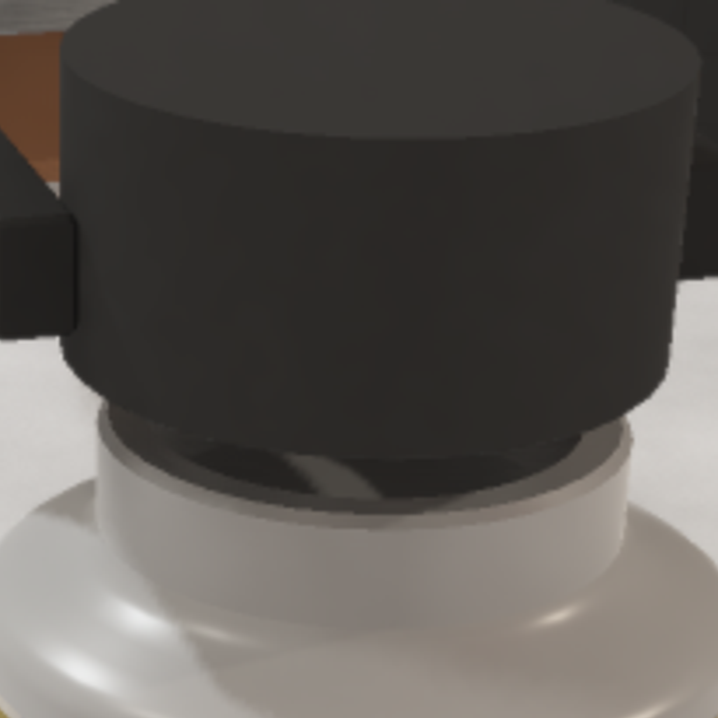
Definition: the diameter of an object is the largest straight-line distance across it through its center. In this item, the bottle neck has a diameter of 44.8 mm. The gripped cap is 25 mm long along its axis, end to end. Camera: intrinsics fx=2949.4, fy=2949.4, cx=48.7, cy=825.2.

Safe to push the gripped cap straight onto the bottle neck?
Yes. It's lined up and straight, so slide it straight on.

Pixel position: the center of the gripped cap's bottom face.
(361, 345)

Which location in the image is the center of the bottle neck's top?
(363, 412)

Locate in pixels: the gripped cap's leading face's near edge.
(355, 460)

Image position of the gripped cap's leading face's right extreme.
(667, 356)

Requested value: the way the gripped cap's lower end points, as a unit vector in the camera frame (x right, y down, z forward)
[0.00, 0.87, 0.49]

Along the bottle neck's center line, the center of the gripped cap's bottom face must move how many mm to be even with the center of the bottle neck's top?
6.0 mm

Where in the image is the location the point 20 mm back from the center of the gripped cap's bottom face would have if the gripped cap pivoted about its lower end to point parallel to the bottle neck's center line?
(374, 106)

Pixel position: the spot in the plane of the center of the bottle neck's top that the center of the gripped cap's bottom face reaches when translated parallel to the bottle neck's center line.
(358, 412)

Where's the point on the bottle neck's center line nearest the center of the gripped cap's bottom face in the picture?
(367, 345)
